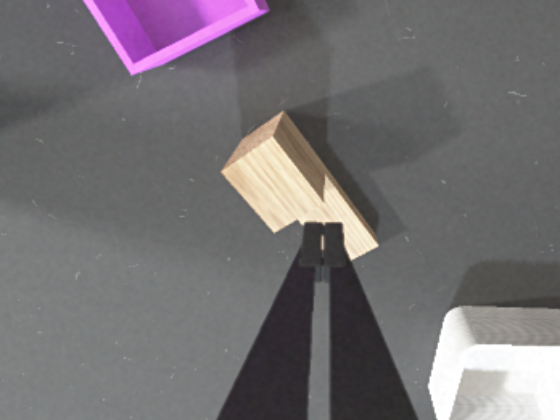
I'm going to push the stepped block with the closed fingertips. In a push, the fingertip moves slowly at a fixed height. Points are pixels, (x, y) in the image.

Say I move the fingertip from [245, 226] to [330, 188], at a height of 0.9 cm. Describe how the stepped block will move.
It slides, and turns counterclockwise by about 40° (seen from above).
